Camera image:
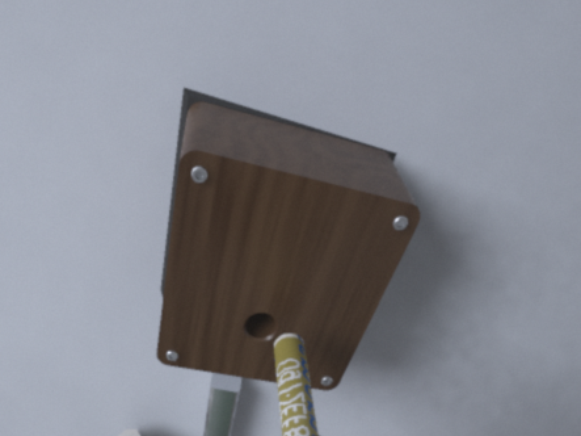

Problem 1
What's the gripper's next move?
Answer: Move the held pin 8.6 mm left. Then guide it straight in.
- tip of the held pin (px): (288, 345)
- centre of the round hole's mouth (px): (260, 327)
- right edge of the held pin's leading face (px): (304, 344)
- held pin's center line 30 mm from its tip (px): (297, 413)
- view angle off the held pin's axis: 39°
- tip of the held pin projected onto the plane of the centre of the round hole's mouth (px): (286, 323)
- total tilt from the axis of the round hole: 0°
